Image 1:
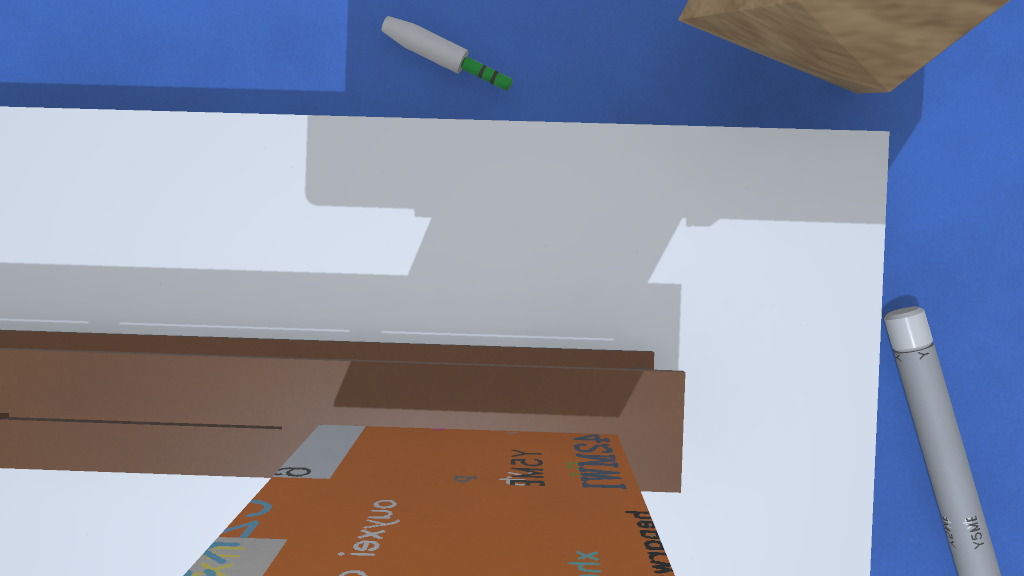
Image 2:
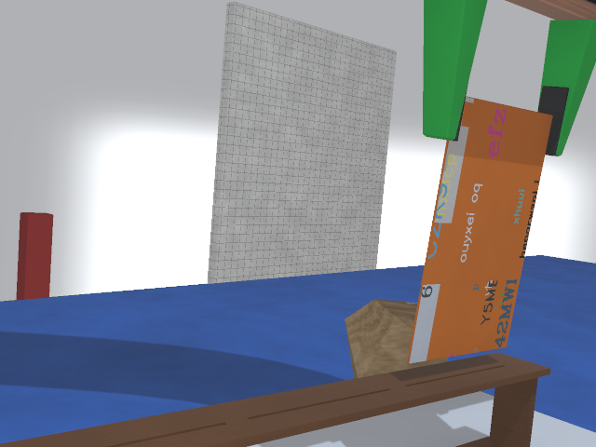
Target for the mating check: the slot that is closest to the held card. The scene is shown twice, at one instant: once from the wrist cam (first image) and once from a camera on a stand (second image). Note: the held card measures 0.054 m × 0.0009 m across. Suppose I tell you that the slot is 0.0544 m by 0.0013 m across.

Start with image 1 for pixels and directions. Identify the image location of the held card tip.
(468, 431)

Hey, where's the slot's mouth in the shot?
(461, 432)

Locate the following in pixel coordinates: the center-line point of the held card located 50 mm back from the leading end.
(437, 562)

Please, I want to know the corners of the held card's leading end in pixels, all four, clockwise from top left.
(327, 424), (609, 433), (609, 438), (327, 429)

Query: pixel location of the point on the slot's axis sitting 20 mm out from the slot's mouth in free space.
(451, 458)

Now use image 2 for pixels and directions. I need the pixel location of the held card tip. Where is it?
(460, 355)

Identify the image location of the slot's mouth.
(458, 375)

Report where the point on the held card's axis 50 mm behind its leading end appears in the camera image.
(487, 213)

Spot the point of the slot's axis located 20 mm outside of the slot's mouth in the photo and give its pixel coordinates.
(464, 318)

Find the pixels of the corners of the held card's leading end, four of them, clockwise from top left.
(409, 362), (501, 347), (504, 348), (411, 363)

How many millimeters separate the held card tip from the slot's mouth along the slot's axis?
6 mm

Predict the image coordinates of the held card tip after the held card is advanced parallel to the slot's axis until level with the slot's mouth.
(458, 373)

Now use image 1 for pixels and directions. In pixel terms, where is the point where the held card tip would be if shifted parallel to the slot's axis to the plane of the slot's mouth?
(470, 424)

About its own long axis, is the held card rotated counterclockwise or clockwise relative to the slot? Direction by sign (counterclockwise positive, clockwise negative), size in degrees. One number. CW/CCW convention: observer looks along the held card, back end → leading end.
0

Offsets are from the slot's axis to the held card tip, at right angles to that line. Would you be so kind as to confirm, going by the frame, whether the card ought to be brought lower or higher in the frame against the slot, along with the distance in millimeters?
Lower, 2 mm

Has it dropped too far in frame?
No

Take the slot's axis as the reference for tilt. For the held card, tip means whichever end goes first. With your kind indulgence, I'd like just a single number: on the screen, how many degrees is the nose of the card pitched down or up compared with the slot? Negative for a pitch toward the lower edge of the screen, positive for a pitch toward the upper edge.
+5°

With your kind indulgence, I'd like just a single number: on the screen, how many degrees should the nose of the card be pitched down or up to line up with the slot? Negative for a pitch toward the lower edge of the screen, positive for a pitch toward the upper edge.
-5°

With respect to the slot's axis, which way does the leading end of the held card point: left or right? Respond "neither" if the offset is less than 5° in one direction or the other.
neither

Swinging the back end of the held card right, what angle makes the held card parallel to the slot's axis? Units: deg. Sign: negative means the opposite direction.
0
